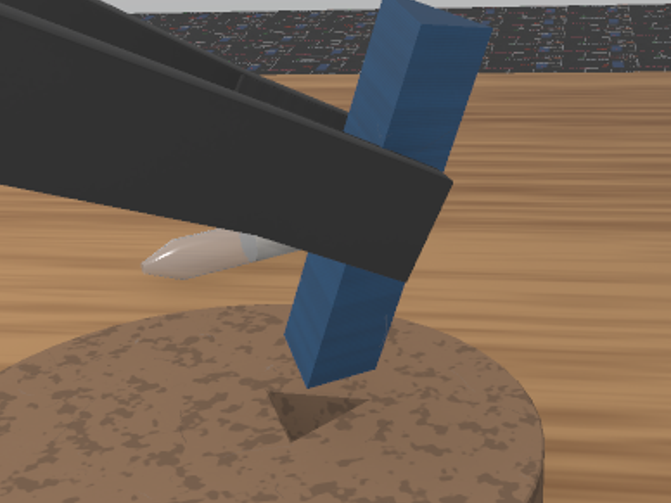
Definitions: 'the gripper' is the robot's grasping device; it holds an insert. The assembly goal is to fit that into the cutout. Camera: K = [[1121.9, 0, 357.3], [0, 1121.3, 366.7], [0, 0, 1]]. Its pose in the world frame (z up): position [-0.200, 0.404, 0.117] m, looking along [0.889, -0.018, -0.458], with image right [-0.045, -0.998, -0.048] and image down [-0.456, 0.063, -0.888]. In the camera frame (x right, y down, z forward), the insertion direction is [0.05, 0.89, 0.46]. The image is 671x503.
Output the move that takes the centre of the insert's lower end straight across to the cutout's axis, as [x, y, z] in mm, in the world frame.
[-0.6, 2.8, 0.0]
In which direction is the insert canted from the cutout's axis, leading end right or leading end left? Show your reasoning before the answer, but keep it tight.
Leading end at (322, 363)
50 mm back along its center line: (404, 105)
If it were straight, that would be at (303, 90)
The difference has a component of 99.3 px right
At about 6.16 px/mm, that's 99.3 / 6.16 = 16.1 mm
Its tail end leans asin(16.1 / 50) = 19° that way, so its leading end points left
Answer: left
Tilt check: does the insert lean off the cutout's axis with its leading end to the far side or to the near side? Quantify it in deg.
4° to the far side
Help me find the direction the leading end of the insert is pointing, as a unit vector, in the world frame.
[0.05, 0.32, -0.94]
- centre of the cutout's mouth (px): (310, 408)
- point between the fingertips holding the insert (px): (397, 201)
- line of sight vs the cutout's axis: 61°
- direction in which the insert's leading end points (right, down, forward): [-0.28, 0.84, 0.47]
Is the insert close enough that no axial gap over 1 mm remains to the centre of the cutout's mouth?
no
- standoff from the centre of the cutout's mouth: 8.8 mm
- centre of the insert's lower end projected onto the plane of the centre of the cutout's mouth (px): (325, 405)
